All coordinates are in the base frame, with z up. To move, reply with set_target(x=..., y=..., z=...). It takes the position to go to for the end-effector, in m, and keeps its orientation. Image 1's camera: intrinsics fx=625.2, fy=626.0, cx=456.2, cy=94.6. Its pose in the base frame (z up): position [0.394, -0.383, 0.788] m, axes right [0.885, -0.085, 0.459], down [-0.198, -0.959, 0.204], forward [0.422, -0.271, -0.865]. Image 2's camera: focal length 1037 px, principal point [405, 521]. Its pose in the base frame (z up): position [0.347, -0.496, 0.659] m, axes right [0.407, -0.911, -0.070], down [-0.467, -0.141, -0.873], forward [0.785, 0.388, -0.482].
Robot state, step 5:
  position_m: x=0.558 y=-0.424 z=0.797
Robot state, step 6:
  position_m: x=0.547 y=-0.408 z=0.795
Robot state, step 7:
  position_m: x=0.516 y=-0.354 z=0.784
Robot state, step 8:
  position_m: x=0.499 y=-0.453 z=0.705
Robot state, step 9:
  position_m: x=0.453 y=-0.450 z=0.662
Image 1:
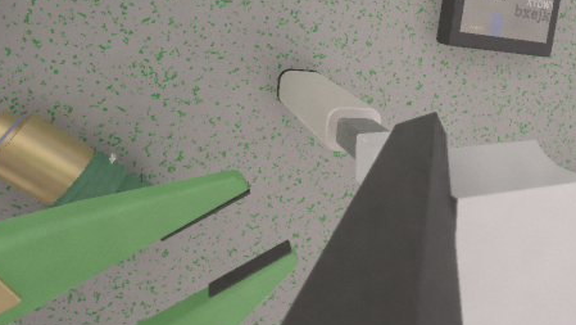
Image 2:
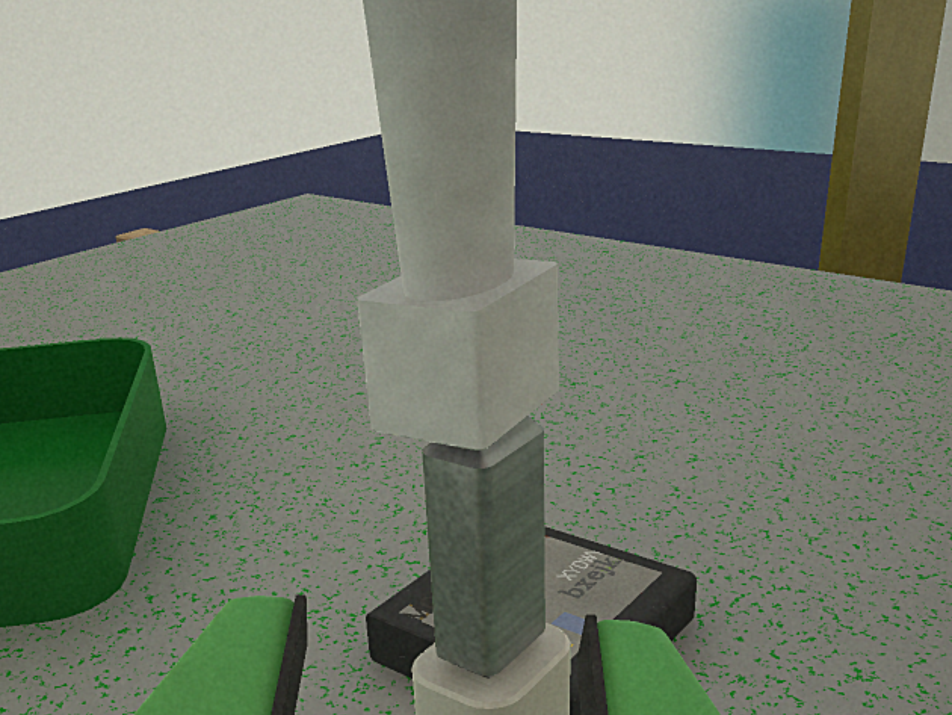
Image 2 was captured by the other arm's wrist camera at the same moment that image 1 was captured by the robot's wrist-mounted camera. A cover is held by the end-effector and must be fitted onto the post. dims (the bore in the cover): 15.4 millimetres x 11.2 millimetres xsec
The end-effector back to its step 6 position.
set_target(x=0.547, y=-0.408, z=0.795)
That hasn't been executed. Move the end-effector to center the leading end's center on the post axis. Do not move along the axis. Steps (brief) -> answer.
Now at x=0.453 y=-0.450 z=0.662
Move by x=0.001 y=-0.001 z=0.000
x: 0.453 + 0.001 = 0.454
y: -0.450 - 0.001 = -0.451
z: 0.662 + 0.000 = 0.662
=> set_target(x=0.454, y=-0.451, z=0.662)
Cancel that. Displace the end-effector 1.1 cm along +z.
set_target(x=0.453, y=-0.450, z=0.673)
